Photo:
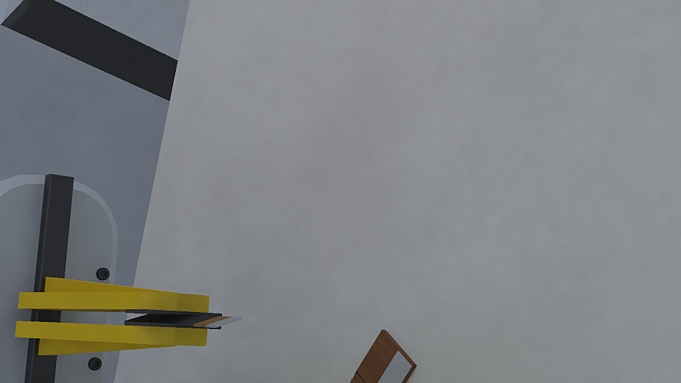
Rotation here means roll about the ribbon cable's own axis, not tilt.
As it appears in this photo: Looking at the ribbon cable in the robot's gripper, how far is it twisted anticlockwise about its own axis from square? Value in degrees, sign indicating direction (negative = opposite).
17
